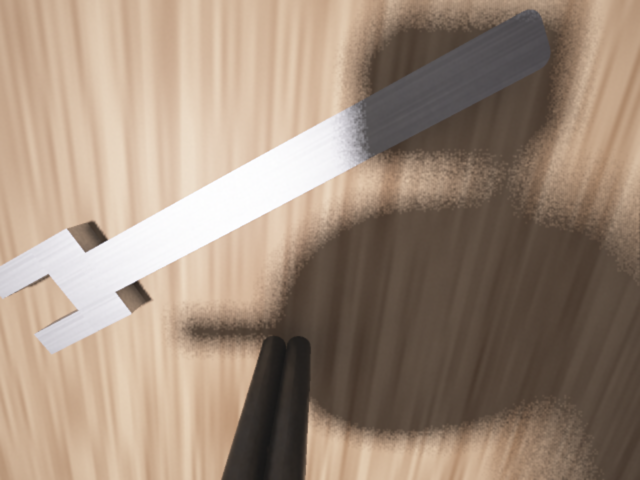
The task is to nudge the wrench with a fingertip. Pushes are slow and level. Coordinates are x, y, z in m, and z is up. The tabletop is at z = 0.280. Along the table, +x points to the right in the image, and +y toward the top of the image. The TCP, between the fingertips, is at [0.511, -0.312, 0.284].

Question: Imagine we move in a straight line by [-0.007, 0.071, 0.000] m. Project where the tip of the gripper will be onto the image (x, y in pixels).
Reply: [252, 118]

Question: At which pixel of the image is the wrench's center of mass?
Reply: [228, 203]

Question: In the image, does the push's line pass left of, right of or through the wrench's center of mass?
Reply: Right of it

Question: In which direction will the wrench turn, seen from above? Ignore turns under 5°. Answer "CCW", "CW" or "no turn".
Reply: CCW

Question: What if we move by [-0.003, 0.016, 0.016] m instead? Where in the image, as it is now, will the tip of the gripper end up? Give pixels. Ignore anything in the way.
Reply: [267, 341]

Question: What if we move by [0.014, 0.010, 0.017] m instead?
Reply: [334, 363]

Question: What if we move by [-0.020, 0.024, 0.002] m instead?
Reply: [215, 288]
